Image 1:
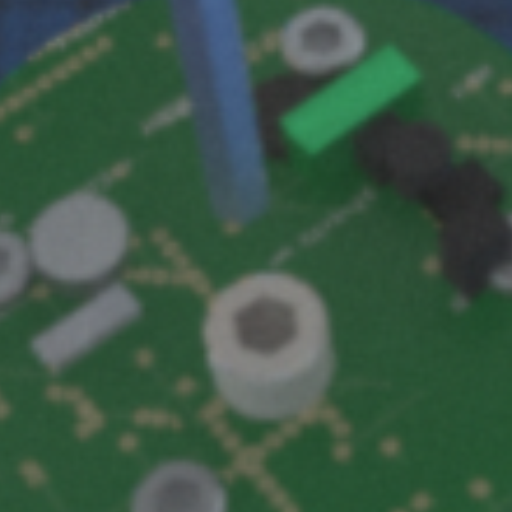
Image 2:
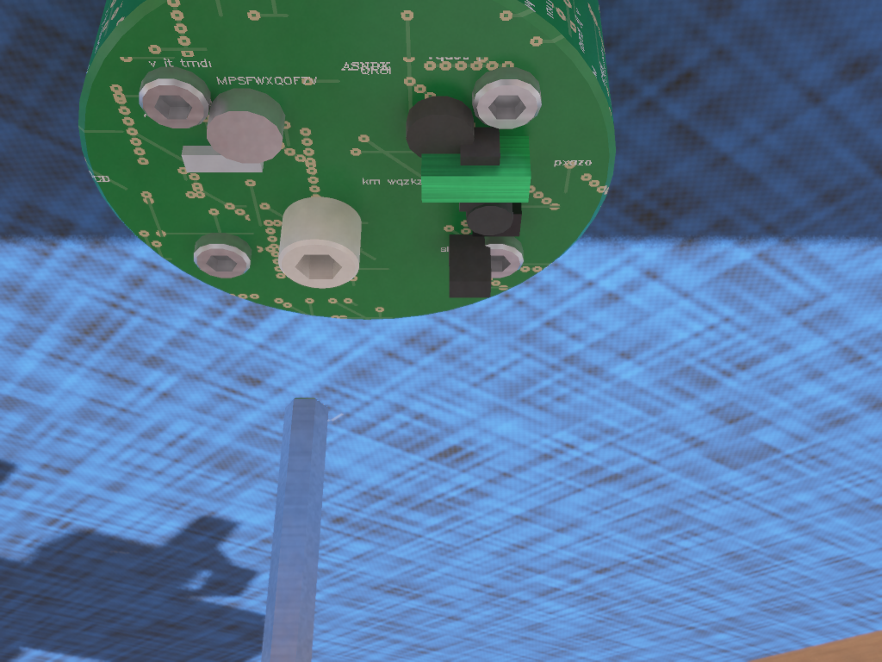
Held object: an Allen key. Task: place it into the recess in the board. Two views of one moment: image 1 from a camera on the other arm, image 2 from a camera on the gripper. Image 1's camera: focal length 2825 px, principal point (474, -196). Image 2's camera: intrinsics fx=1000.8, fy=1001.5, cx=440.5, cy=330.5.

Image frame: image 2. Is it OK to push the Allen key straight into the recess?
Yes. It's lined up and straight, so guide it straight in.
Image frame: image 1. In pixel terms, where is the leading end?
(240, 199)
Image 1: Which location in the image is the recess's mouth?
(265, 325)
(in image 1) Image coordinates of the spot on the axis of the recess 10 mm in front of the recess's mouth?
(252, 256)
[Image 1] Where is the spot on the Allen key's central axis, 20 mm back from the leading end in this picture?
(208, 34)
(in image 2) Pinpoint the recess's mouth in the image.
(318, 267)
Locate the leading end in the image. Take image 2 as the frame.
(307, 405)
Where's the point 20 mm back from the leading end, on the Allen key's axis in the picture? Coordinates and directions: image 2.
(290, 606)
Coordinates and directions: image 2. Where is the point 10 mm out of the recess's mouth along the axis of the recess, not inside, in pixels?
(312, 345)
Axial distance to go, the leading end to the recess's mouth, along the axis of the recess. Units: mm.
17 mm
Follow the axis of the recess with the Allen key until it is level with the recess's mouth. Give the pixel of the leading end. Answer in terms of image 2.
(318, 265)
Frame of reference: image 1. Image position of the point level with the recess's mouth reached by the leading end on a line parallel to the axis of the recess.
(263, 321)
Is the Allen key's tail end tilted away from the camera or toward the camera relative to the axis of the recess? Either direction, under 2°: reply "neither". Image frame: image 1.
neither
